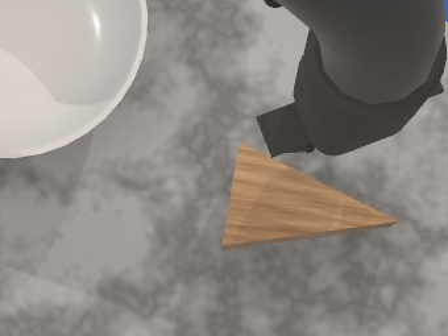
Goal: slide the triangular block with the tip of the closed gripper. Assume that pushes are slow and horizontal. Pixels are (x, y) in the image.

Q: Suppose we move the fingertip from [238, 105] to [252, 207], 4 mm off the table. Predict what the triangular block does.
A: It slides, and turns counterclockwise by about 30° (seen from above).
